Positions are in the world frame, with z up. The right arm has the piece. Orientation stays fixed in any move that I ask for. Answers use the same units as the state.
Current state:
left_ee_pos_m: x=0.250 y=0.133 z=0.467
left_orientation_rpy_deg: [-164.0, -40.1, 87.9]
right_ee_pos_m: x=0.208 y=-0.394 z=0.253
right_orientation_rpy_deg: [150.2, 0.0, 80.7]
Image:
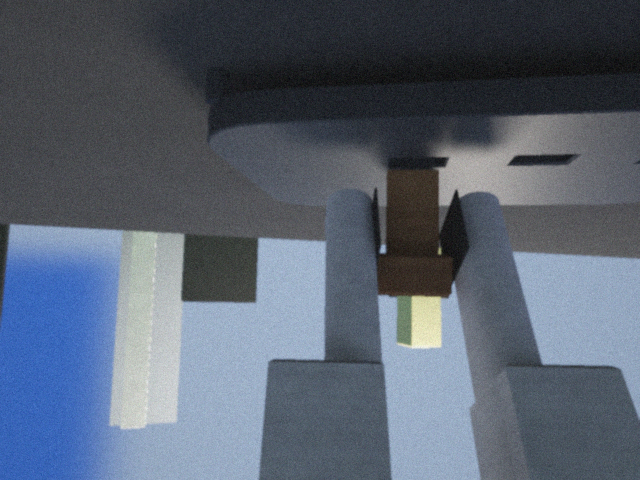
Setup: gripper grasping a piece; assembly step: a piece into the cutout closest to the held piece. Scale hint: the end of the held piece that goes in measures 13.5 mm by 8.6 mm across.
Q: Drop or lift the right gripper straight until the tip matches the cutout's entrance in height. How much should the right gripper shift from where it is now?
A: x=0.000 y=0.000 z=-0.001
